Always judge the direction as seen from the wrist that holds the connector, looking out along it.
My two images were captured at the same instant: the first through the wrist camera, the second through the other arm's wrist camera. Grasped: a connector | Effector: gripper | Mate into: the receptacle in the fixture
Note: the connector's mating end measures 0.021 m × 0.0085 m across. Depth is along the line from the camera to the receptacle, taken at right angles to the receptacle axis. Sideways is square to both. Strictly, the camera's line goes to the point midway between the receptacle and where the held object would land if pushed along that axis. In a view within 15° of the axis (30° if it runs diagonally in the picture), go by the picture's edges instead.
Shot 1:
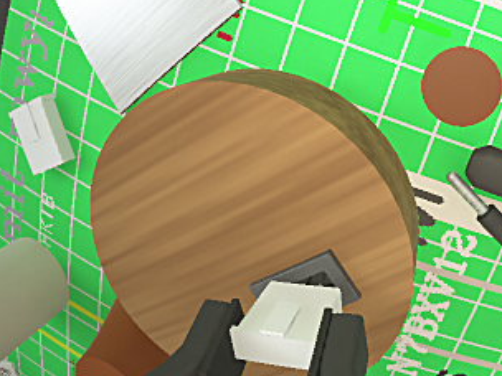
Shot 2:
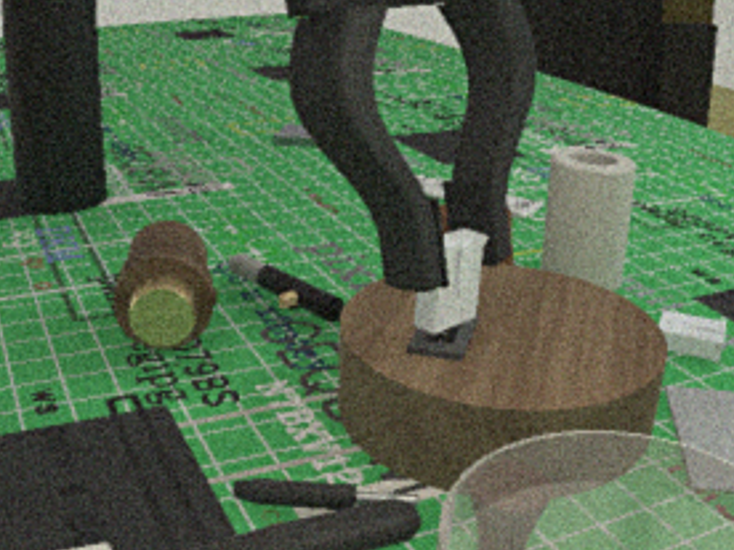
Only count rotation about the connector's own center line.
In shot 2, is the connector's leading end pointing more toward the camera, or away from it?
away
